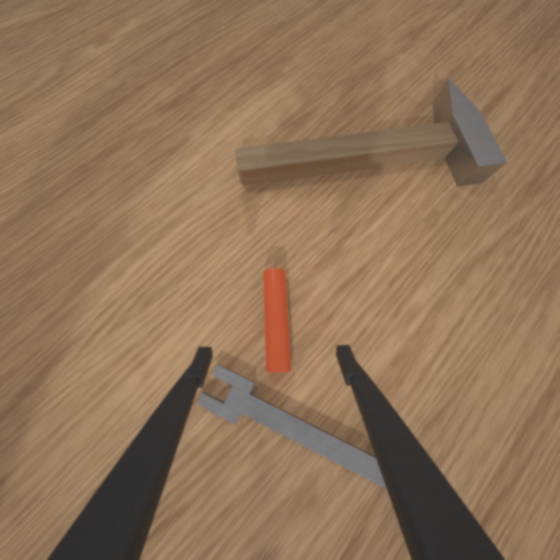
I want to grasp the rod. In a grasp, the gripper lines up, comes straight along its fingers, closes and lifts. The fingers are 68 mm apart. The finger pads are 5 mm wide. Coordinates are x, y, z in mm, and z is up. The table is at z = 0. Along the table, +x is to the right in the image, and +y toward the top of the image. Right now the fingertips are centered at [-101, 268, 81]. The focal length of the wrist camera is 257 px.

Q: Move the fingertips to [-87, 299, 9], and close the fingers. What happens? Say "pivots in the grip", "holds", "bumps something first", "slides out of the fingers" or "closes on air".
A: holds

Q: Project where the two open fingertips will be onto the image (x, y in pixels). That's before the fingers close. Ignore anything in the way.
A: [251, 316] and [330, 316]

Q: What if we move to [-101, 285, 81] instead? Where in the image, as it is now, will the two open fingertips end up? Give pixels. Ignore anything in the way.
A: [214, 322] and [333, 321]

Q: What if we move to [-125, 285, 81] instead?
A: [172, 320] and [292, 319]

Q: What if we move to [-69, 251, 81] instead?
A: [269, 386] and [395, 384]

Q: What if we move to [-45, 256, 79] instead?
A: [313, 376] and [435, 374]
